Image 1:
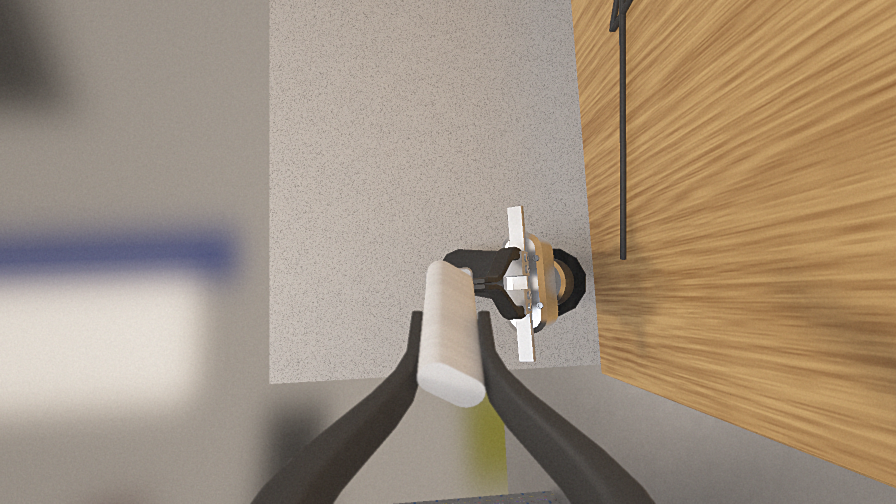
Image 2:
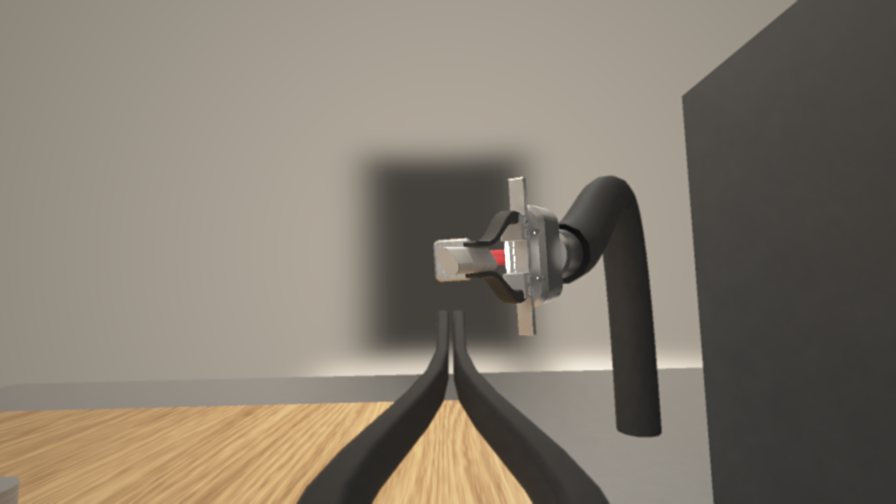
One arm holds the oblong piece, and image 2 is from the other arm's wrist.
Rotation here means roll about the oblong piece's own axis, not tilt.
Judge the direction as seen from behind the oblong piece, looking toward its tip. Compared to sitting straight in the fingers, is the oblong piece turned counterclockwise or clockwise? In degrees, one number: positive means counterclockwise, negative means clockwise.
-32
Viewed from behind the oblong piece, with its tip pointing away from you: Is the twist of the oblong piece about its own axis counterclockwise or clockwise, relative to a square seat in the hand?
clockwise
